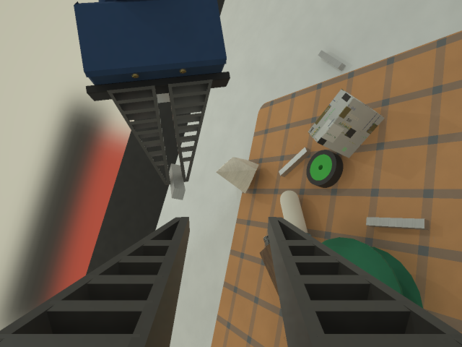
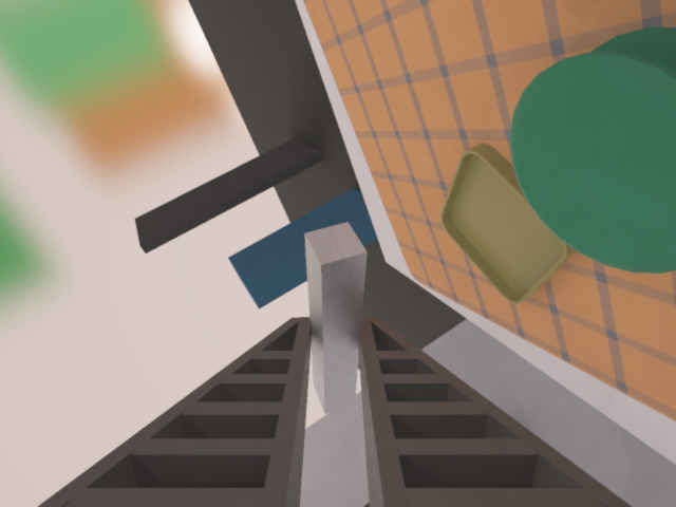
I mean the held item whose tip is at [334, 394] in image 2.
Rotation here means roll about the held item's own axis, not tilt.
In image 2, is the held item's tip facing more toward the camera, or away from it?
away

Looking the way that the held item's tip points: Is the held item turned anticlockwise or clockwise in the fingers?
anticlockwise

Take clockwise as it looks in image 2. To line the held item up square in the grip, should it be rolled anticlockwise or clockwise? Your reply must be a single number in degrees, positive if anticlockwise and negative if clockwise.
-22
